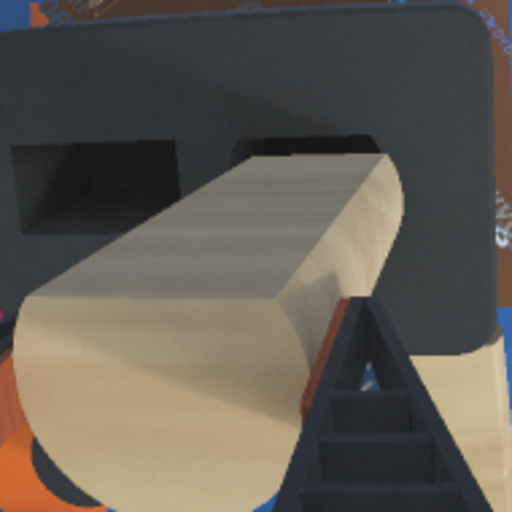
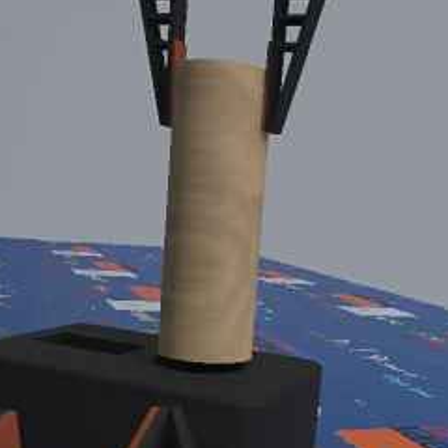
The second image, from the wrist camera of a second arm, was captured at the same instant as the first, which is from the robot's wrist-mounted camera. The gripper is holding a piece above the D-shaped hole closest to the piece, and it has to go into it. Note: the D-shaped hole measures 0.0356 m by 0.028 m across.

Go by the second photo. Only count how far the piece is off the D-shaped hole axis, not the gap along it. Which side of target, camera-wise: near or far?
Near.

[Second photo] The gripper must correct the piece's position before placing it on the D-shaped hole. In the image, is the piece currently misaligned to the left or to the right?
To the right

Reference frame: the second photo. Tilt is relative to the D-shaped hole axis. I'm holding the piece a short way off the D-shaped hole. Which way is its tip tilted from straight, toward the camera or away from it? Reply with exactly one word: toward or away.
toward
